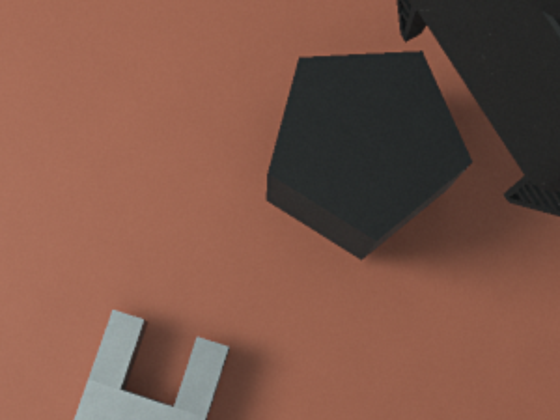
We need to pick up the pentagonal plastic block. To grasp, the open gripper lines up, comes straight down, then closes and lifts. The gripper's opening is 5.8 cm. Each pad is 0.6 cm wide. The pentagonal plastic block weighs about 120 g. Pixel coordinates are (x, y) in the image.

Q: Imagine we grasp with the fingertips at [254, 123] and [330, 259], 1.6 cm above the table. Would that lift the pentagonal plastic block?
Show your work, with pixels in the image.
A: Way in: clear.
The fingers overlap it by 2.4 cm from their tips.
They meet a corner or a slope.
That's too steep for friction to hold.
Answer: No
